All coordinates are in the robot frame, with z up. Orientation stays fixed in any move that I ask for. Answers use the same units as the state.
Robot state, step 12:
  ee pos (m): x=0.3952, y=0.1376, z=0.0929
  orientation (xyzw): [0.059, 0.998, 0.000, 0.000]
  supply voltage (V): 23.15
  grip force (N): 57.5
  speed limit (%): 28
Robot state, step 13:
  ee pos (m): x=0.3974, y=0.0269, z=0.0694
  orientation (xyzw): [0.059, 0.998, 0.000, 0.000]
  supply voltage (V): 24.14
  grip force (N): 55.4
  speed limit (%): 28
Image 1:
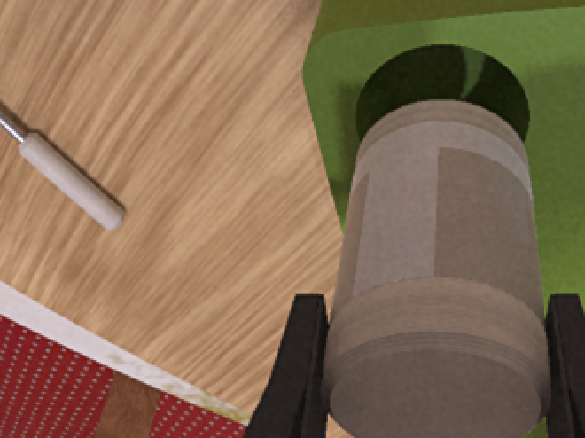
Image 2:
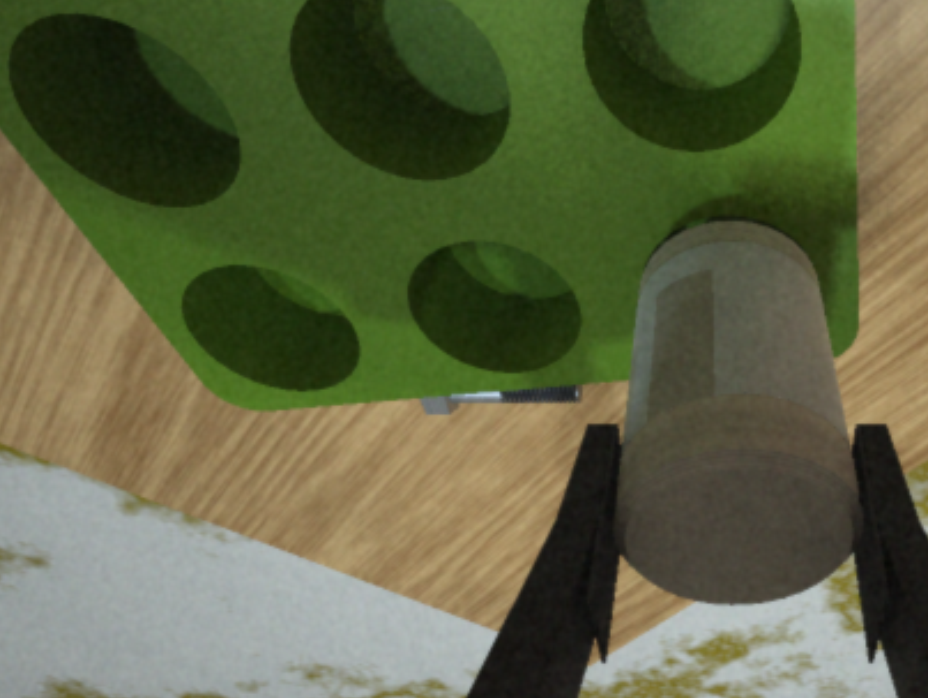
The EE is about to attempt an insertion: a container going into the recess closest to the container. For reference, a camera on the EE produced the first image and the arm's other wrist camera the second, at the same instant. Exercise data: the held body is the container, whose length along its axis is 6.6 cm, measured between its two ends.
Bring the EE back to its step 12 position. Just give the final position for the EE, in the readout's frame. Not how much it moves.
x=0.3952, y=0.1376, z=0.0929

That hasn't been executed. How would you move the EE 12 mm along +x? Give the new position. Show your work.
Now at x=0.3974, y=0.0269, z=0.0694
Move by x=0.0120, y=0.0000, z=0.0000
x: 0.3974 + 0.0120 = 0.4094
y: 0.0269 + 0.0000 = 0.0269
z: 0.0694 + 0.0000 = 0.0694
Final answer: x=0.4094, y=0.0269, z=0.0694
